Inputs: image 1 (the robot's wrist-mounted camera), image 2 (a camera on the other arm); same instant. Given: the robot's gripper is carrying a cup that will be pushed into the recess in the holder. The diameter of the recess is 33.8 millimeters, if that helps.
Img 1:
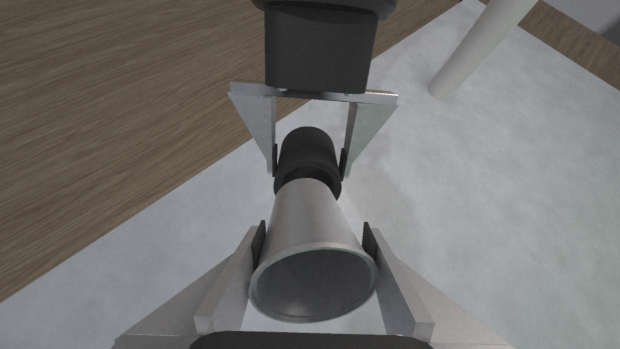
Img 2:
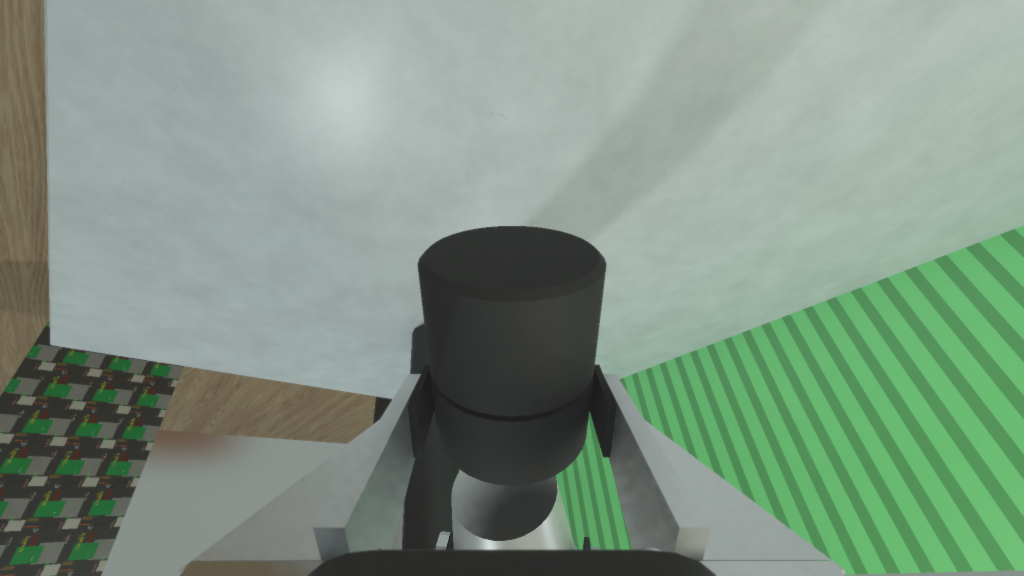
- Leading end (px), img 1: (304, 202)
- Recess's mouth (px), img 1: (307, 189)
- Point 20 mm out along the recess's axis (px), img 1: (307, 211)
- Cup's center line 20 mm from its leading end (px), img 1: (307, 229)
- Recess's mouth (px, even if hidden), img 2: (511, 420)
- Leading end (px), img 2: (504, 487)
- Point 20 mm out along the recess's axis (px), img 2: (511, 467)
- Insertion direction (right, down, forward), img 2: [0.00, -0.90, -0.44]
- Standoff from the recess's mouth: 20 mm
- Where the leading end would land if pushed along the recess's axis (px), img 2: (503, 438)
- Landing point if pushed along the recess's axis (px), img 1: (304, 180)
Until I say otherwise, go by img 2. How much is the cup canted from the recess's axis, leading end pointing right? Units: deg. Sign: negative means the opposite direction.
-6
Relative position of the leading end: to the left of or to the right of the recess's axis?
Left
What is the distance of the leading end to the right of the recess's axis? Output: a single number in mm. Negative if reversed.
-2
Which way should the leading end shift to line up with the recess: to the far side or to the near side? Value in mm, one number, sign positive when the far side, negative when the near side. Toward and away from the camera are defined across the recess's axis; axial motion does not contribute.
7
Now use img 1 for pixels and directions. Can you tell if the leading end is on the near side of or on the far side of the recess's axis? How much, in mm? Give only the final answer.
7 mm to the near side
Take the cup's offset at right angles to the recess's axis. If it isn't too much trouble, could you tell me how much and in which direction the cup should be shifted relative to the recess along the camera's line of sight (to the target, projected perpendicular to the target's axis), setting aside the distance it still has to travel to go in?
7 mm away from the camera
